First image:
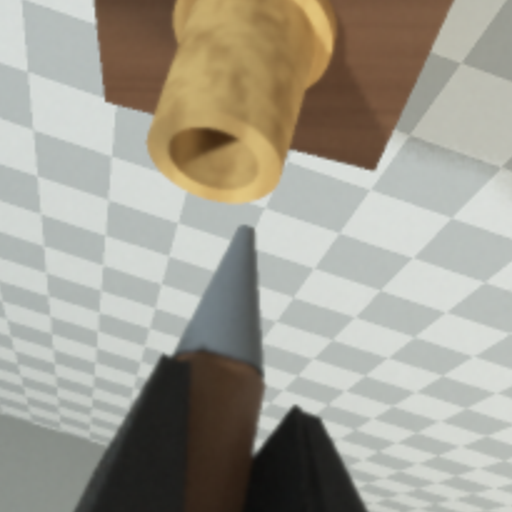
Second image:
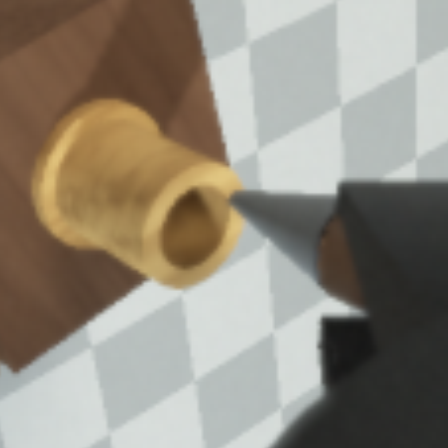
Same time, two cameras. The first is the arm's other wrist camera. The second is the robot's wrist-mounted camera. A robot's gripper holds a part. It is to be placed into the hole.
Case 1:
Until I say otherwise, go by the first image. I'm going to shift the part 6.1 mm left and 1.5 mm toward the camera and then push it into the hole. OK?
No. Swing the part's tail end 4° left, pivoting on its tip. Then make that move, and push it straight in.
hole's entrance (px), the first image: (213, 160)
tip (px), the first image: (246, 230)
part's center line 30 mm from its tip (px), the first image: (194, 474)
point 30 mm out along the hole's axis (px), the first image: (141, 391)
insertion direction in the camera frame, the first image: [0.26, -0.92, 0.29]
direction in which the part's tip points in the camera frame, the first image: [0.20, -0.94, 0.28]
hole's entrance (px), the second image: (195, 227)
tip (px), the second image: (235, 198)
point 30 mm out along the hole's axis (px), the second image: (383, 329)
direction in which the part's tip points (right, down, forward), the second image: [-0.55, -0.33, 0.77]
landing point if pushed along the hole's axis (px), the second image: (197, 179)
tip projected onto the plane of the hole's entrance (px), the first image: (259, 182)
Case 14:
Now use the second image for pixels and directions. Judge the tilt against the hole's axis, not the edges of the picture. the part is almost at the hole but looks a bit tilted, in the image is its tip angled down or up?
its tip is angled down.
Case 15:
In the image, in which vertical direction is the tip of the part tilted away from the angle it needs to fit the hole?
Down
